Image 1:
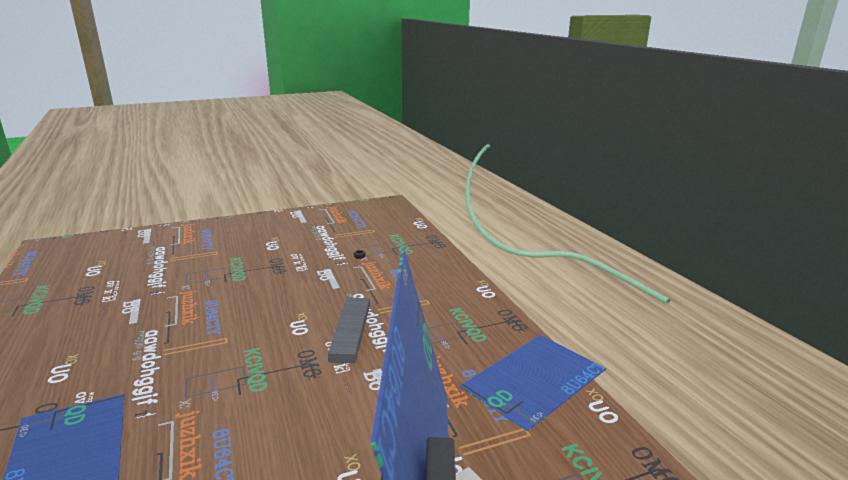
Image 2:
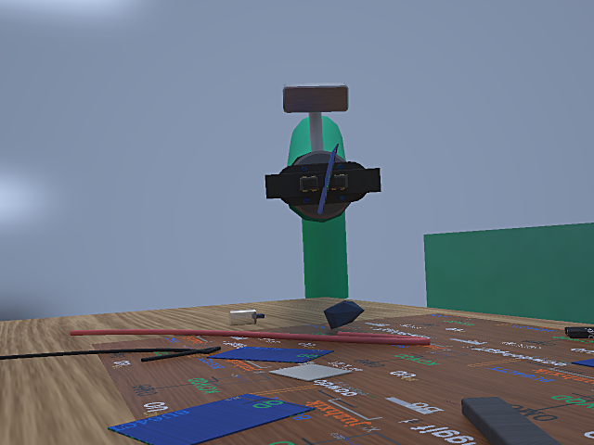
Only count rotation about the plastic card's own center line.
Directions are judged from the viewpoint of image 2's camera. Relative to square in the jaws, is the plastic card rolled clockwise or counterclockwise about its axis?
clockwise
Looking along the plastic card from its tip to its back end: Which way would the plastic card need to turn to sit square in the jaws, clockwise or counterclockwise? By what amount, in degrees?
16 degrees counterclockwise
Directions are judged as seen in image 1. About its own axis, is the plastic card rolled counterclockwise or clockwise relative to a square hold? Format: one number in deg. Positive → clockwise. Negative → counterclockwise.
-16
